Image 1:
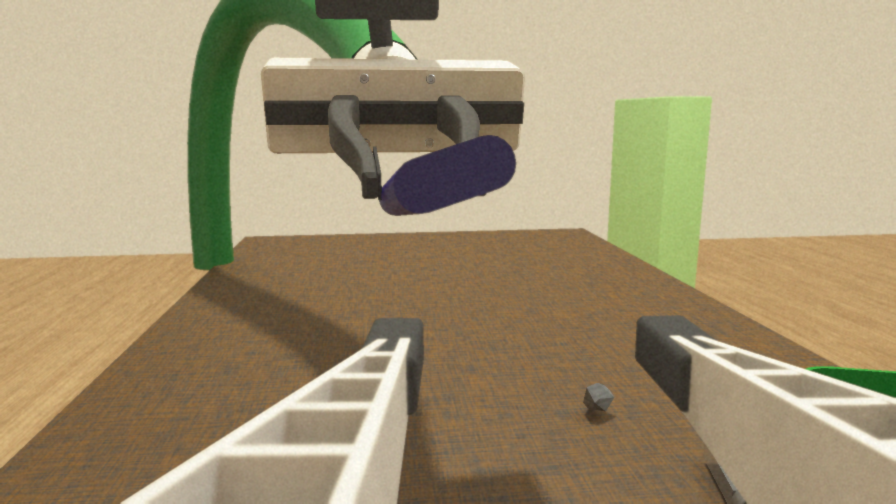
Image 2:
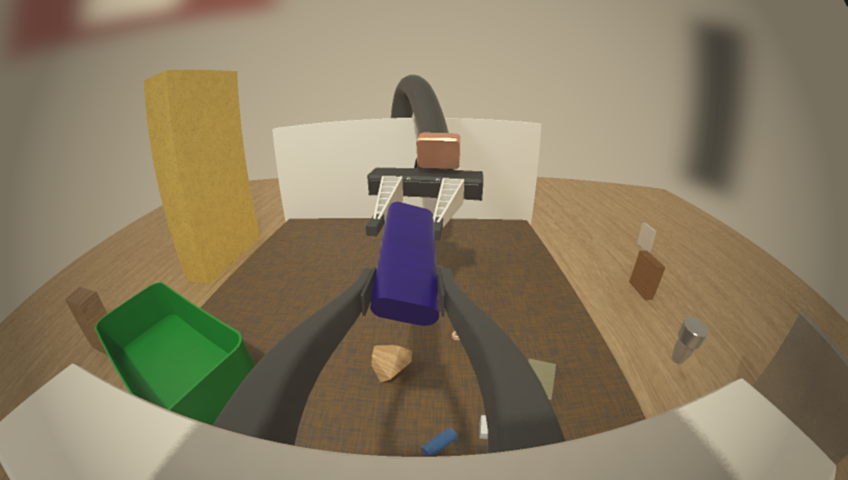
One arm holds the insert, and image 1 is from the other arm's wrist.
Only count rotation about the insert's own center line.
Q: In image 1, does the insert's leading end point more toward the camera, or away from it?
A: toward
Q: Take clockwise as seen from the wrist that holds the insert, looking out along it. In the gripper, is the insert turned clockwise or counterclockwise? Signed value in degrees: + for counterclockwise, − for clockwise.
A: -17
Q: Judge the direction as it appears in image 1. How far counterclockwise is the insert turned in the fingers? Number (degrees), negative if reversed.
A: 17
